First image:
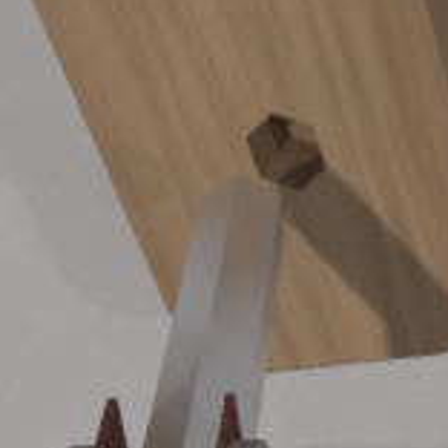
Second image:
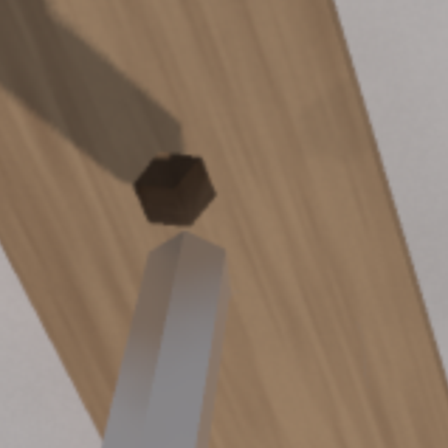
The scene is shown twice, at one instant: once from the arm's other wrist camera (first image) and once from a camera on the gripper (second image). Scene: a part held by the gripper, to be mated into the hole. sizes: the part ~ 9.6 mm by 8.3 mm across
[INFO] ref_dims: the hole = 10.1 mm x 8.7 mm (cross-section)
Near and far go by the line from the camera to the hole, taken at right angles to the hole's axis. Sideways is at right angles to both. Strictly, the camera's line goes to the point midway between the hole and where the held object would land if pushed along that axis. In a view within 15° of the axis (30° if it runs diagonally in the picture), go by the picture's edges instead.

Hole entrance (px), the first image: [286, 153]
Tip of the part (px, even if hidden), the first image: [244, 213]
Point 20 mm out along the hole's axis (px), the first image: [225, 236]
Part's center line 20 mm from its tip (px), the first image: [226, 312]
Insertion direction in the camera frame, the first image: [0.25, -0.64, 0.73]
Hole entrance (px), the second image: [174, 190]
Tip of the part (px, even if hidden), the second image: [190, 268]
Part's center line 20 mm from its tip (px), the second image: [172, 365]
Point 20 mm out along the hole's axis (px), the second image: [205, 265]
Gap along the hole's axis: 17.3 mm
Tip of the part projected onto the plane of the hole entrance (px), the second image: [165, 203]
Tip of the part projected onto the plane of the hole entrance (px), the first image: [295, 142]
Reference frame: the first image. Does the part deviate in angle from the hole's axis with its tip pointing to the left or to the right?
Left
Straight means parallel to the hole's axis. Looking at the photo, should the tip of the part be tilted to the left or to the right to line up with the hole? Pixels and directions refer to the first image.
To the right.
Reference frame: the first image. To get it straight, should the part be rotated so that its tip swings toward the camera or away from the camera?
Toward the camera
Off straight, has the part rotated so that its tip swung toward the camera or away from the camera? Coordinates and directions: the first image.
Away from the camera
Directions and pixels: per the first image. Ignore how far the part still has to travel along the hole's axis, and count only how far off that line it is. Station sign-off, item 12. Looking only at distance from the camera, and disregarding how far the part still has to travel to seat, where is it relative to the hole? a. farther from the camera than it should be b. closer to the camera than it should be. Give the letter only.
b
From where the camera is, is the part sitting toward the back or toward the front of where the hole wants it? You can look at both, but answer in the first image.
front
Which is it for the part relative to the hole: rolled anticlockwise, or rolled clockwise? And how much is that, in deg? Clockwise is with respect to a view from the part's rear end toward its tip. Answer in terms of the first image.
14.0° clockwise
